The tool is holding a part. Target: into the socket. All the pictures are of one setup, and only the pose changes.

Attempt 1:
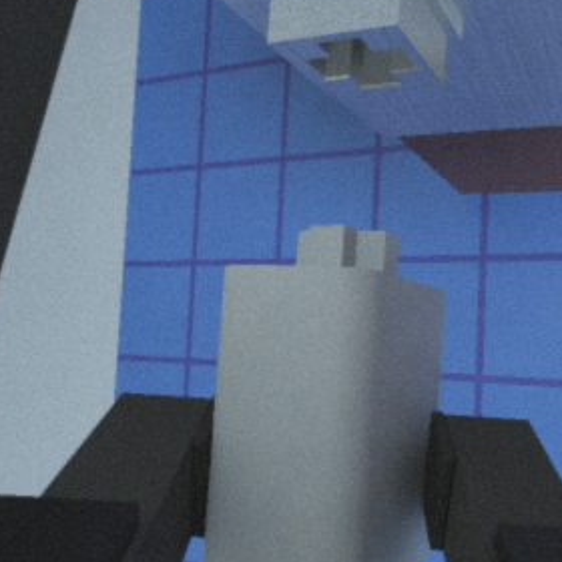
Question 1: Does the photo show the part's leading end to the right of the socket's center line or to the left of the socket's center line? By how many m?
Right, 0.0002 m
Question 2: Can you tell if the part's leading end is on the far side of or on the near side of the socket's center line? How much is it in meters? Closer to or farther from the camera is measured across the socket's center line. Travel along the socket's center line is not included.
Far side, 0.0006 m
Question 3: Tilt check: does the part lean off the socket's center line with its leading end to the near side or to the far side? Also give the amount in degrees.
0 degrees
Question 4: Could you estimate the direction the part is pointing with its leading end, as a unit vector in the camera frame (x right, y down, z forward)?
[0.06, -1.00, 0.04]

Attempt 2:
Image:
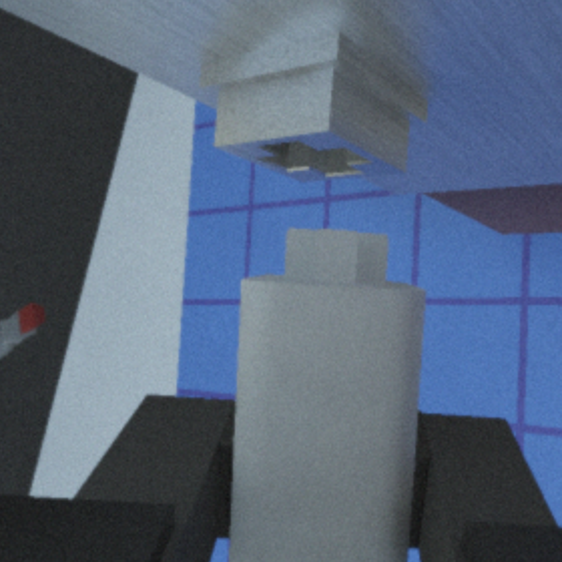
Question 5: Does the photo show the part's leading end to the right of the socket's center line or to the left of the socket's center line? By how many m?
Right, 0.0046 m
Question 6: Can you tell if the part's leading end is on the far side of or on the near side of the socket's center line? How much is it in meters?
Near side, 0.0019 m
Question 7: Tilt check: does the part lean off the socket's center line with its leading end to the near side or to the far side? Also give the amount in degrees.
Near side, 7 degrees
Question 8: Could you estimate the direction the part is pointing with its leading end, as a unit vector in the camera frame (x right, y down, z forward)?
[0.06, -0.99, -0.08]

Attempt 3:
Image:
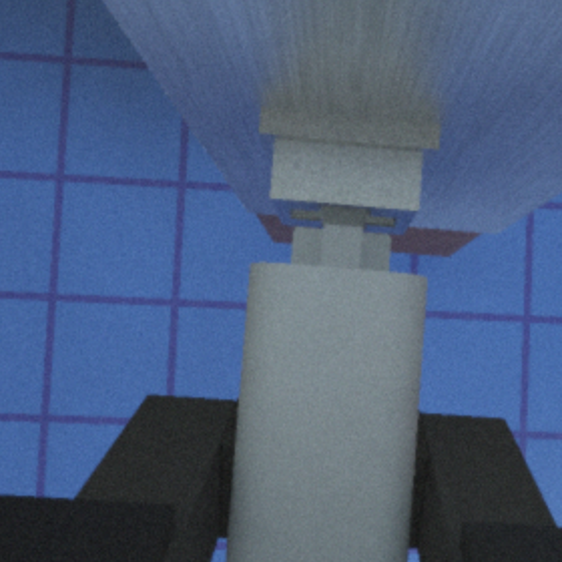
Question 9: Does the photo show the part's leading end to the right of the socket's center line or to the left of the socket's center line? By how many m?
0.0000 m
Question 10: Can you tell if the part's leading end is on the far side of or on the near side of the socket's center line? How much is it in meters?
0.0000 m
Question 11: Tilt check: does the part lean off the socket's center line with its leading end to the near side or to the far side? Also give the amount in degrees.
0 degrees
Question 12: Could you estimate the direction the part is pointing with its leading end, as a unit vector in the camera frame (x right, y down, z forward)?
[0.07, -1.00, 0.04]

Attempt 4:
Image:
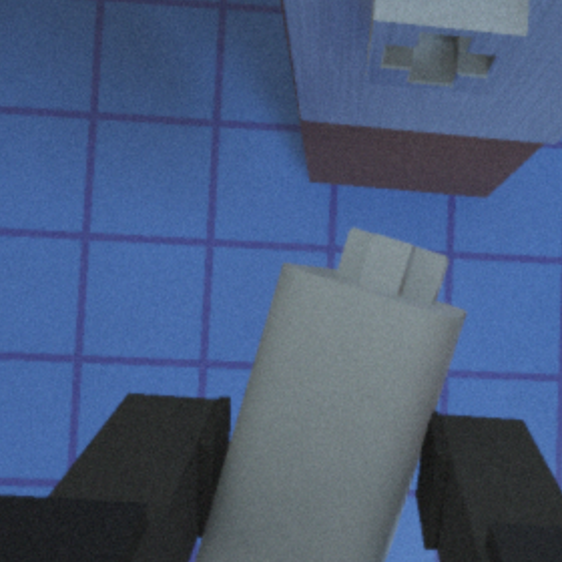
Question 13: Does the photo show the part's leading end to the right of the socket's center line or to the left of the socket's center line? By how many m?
Left, 0.0036 m
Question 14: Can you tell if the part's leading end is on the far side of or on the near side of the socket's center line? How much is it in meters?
0.0000 m
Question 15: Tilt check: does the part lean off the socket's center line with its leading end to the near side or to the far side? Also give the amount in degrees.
Near side, 7 degrees
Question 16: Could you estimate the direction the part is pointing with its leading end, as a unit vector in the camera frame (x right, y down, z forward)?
[0.30, -0.95, -0.09]

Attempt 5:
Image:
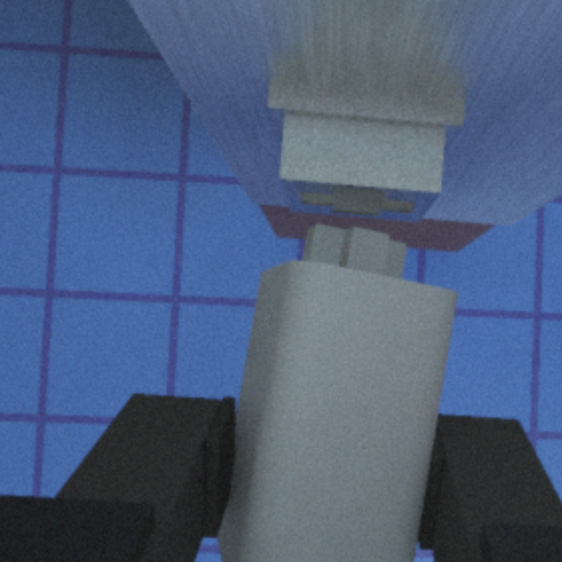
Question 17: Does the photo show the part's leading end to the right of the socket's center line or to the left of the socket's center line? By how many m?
Right, 0.0003 m
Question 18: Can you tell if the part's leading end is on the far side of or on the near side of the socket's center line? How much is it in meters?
Far side, 0.0072 m
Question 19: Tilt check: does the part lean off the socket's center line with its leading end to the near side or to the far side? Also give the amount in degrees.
0 degrees
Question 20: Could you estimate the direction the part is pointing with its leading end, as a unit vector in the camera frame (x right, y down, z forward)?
[0.17, -0.98, 0.05]

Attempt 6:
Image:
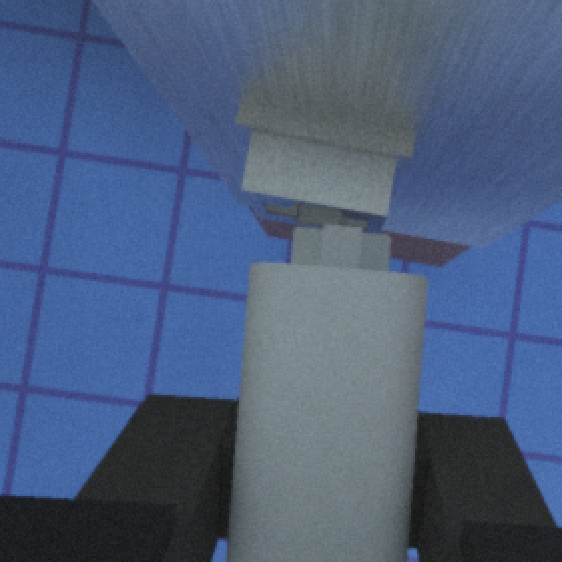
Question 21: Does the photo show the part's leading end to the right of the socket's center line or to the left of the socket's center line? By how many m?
Right, 0.0045 m
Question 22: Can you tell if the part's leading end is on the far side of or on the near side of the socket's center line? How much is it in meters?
Near side, 0.0012 m
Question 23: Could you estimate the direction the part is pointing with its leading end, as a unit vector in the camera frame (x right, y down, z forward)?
[0.07, -1.00, 0.04]

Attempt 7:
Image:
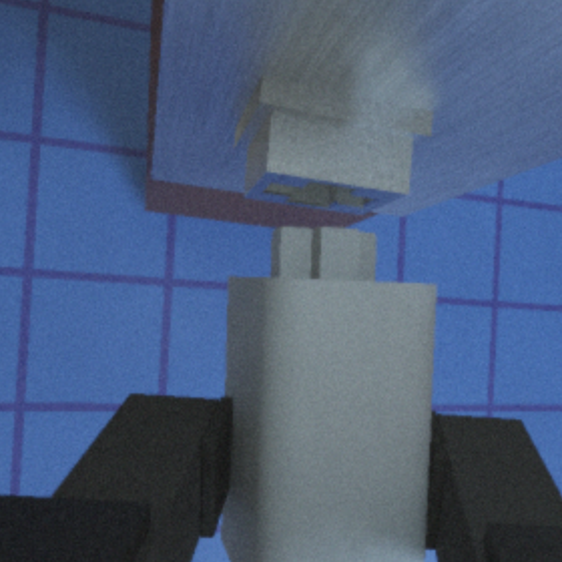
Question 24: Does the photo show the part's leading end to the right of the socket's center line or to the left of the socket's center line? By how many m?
Right, 0.0010 m
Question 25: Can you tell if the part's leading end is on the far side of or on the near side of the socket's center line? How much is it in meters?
Near side, 0.0029 m
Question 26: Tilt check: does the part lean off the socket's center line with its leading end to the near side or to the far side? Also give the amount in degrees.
Near side, 4 degrees
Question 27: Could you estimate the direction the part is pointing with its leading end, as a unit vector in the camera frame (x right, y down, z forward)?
[0.04, -1.00, -0.05]

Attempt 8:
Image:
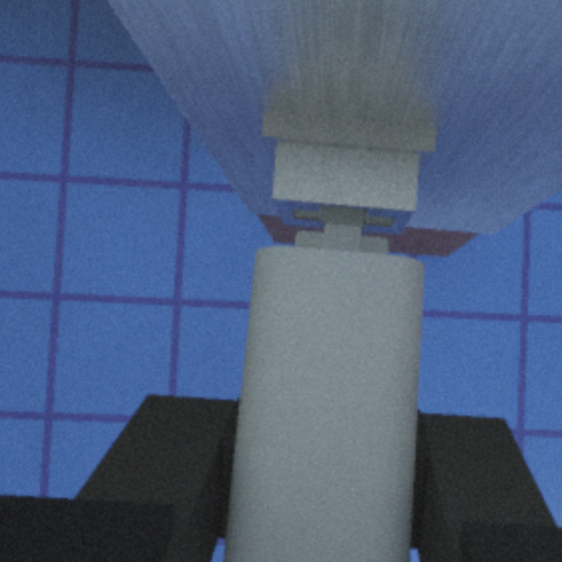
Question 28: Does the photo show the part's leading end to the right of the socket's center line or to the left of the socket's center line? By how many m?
Right, 0.0001 m
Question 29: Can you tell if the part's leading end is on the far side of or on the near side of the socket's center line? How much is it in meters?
Far side, 0.0018 m
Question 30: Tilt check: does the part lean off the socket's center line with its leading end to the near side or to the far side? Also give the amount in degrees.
Far side, 9 degrees
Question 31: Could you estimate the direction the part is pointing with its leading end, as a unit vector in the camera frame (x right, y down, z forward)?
[0.06, -0.98, 0.20]
